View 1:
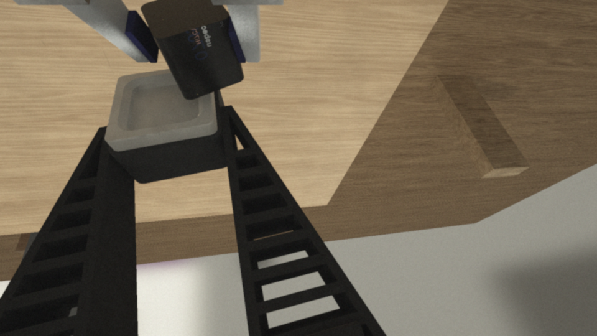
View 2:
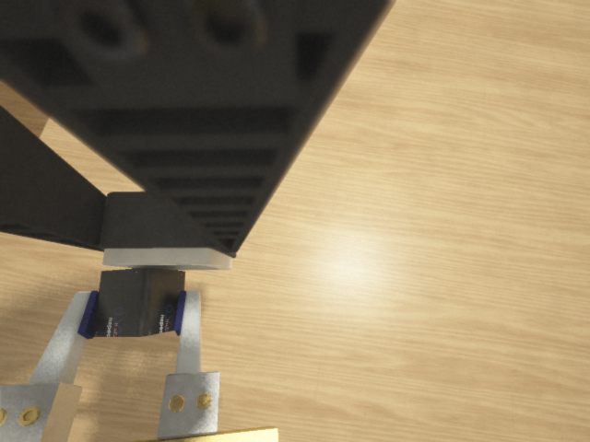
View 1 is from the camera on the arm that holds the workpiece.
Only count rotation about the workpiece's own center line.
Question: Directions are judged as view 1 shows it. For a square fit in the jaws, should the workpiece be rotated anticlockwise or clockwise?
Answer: Clockwise

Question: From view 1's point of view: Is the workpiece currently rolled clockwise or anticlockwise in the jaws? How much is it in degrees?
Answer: Anticlockwise, 29°

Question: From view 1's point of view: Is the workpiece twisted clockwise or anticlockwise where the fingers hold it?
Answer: Anticlockwise
